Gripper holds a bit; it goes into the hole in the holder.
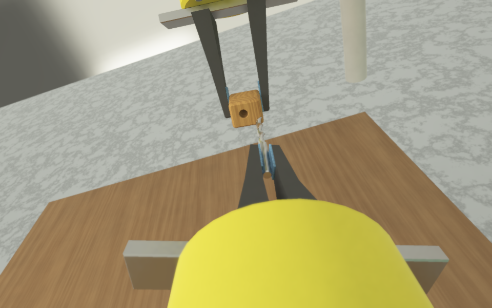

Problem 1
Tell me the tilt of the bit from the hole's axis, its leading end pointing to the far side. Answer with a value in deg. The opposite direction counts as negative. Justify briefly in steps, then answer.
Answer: If it were straight, the bit would be seen about 24° from end-on
It's seen about 24° from end-on
Its back end leans 24 - 24 = 0°
Answer: 0
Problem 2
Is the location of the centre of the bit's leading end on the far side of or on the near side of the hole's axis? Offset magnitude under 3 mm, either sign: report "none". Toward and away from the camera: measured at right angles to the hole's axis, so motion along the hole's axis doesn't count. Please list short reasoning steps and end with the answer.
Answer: Leading end at [258, 119], hole at [243, 114]
Gap along the axis ≈ 0.2 mm
Pushed straight in, it lands at [258, 119]
Its miss has a component of 6.8 px to the far side
Scale that way ≈ 1.33 px/mm
Offset = 6.8 / 1.33 = 5.1 mm
Answer: Far side
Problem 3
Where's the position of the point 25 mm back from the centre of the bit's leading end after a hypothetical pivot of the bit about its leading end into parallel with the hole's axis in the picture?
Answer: [261, 135]
